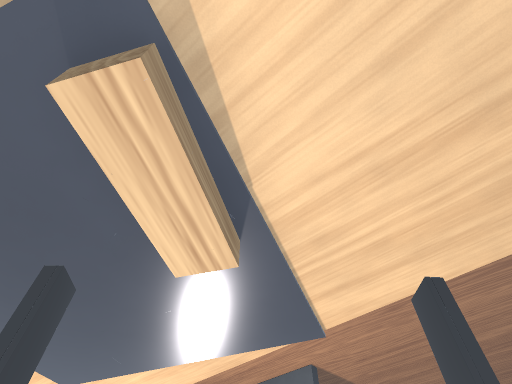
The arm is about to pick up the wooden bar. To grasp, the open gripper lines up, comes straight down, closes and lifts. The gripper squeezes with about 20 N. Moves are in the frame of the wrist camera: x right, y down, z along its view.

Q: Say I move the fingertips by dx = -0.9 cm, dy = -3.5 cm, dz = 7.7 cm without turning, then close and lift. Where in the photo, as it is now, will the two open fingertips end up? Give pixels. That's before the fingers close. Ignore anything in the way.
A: [134, 177] and [332, 184]

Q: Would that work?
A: No.
